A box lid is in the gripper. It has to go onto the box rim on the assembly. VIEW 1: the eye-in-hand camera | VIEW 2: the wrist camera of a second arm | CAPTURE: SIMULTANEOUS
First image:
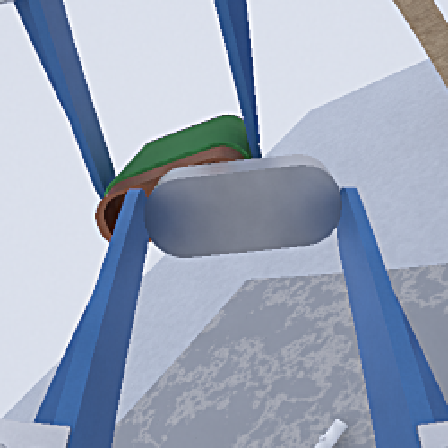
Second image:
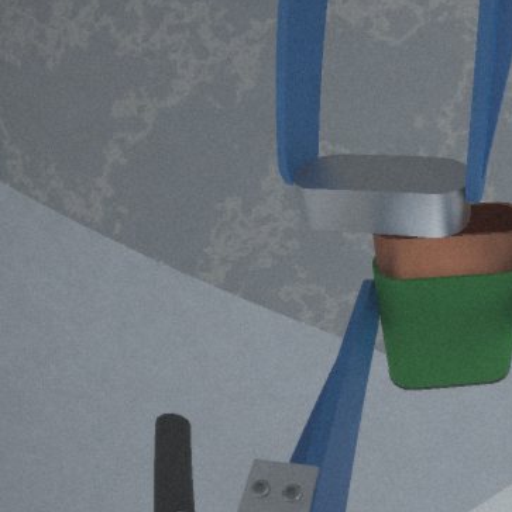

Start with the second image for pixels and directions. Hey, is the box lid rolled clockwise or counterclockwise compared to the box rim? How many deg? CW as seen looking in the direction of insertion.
13.0° clockwise
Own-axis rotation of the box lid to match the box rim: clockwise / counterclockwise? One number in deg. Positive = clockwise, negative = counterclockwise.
-13.0
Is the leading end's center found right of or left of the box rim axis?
Left
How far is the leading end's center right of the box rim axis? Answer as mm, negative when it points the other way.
-25
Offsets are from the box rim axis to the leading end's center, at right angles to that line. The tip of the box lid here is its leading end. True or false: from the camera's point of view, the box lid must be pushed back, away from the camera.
False
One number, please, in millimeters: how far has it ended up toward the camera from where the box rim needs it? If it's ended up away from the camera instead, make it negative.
-5 mm
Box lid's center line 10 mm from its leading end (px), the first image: [242, 206]
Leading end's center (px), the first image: [243, 197]
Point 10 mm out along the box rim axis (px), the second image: [453, 194]
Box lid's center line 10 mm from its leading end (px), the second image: [381, 189]
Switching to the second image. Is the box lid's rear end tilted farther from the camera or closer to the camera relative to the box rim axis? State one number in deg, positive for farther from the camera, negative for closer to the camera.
-1.3
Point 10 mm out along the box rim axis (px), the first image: [166, 213]
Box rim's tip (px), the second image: [452, 219]
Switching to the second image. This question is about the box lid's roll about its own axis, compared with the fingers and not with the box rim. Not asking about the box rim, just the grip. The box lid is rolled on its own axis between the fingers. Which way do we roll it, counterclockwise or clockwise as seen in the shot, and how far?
Clockwise, 6.2°
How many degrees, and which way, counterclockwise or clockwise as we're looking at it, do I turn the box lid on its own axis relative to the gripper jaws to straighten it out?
6.2 degrees clockwise
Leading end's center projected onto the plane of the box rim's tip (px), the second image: [383, 214]
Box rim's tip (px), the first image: [170, 204]
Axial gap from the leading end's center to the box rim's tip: 1 mm
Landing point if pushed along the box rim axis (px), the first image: [243, 197]
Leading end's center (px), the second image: [383, 212]
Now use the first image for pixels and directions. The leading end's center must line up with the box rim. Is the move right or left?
Left
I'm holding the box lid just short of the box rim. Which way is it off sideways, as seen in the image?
Right.
